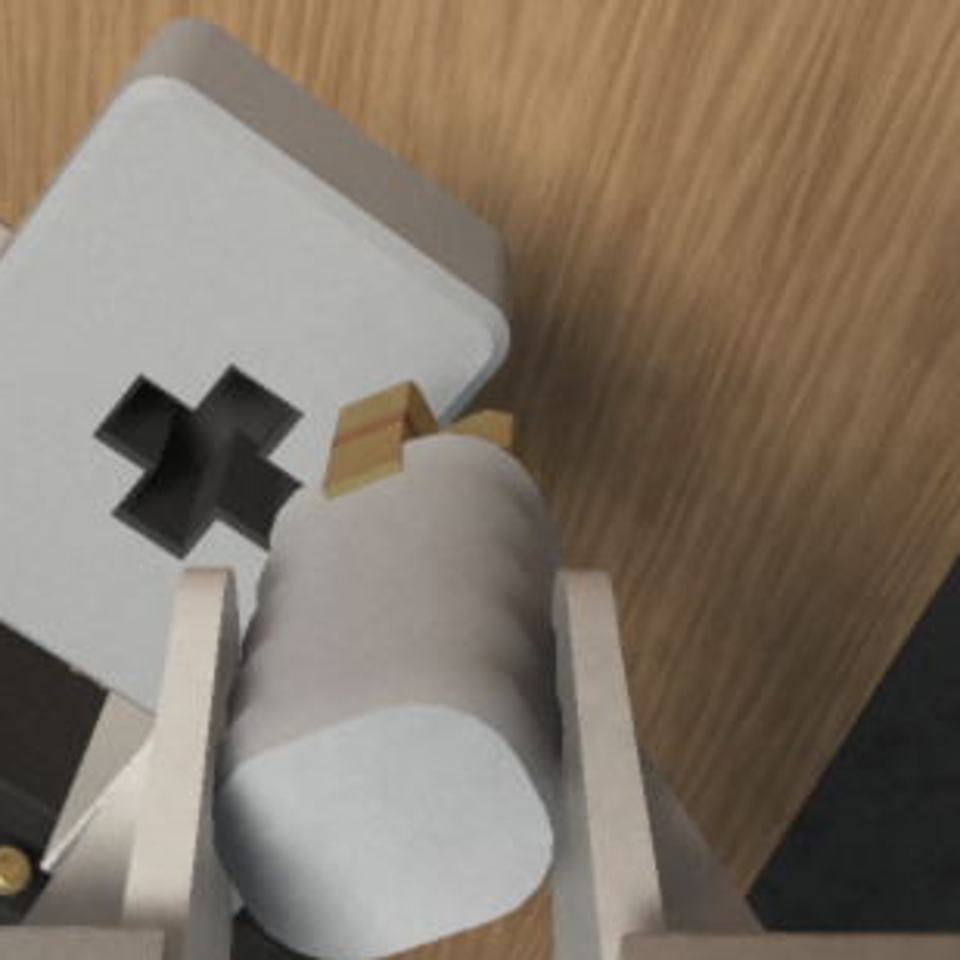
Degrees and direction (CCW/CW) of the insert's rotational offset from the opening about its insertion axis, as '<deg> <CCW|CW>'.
27.4 CW
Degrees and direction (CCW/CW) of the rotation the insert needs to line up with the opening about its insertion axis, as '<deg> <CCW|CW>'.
27.4 CCW
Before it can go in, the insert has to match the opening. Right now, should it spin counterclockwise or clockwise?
counterclockwise
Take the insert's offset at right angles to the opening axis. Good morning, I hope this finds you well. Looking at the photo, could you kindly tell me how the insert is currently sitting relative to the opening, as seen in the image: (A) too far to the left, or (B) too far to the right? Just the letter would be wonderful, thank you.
B
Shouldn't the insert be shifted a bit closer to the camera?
No
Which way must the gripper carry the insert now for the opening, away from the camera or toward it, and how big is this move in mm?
Away from the camera, 13 mm.
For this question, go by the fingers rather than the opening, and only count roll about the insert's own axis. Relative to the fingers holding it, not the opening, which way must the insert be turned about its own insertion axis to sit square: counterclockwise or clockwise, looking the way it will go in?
Clockwise
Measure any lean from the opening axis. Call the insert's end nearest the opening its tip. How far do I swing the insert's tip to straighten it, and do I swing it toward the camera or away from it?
2.6°, toward the camera
